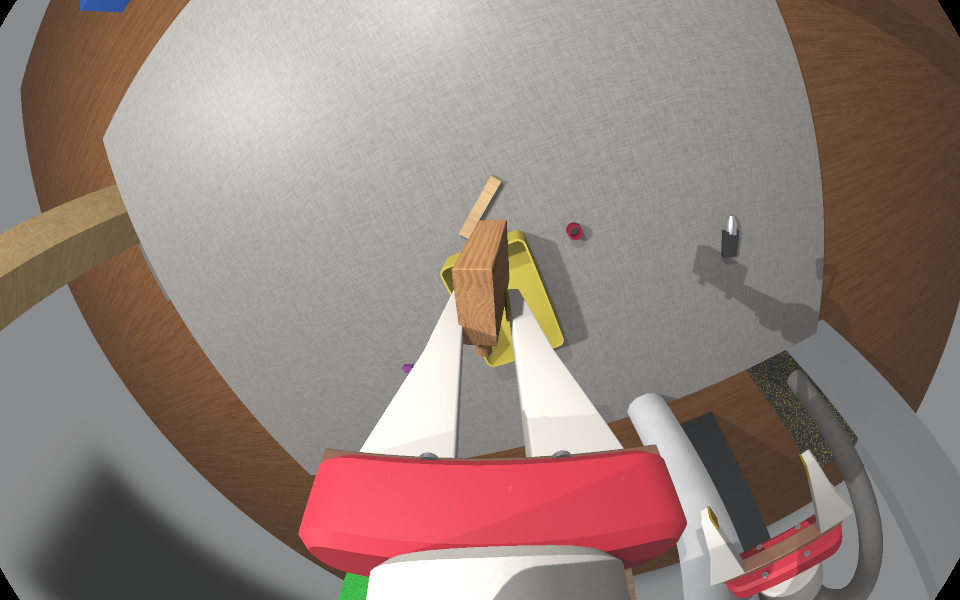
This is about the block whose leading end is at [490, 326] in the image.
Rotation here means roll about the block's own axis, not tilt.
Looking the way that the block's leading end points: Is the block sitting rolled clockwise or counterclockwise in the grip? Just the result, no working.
clockwise
